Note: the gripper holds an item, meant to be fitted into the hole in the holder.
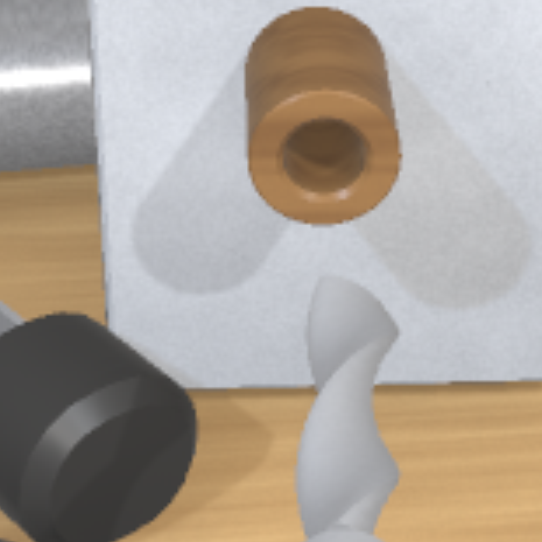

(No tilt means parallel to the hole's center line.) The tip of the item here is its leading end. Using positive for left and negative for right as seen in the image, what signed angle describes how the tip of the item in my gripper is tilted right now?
-4°
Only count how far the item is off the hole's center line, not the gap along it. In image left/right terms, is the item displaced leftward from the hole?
No
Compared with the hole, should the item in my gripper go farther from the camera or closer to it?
It should go closer to the camera.
